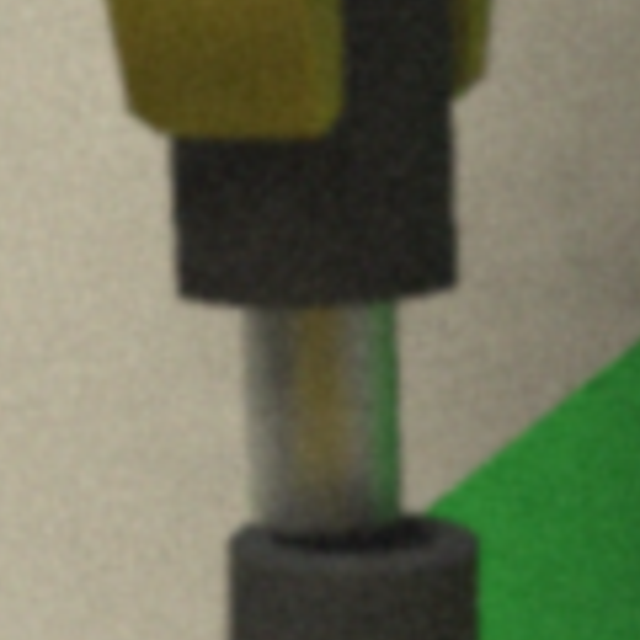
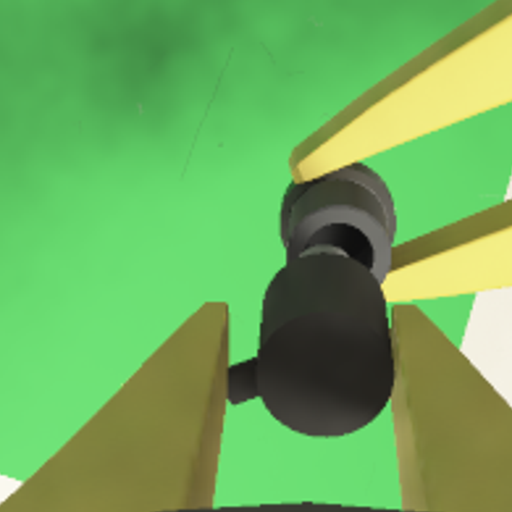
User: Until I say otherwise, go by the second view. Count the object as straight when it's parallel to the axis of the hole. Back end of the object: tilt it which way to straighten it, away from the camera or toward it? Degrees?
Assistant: Toward the camera, 2.2°

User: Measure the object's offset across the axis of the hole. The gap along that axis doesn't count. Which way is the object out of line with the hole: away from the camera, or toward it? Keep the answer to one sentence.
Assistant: It is out of line away from the camera.

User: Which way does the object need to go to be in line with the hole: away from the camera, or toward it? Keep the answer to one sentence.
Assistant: It needs to go toward the camera.

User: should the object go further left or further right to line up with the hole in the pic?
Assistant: further right

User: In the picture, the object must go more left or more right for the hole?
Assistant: More right
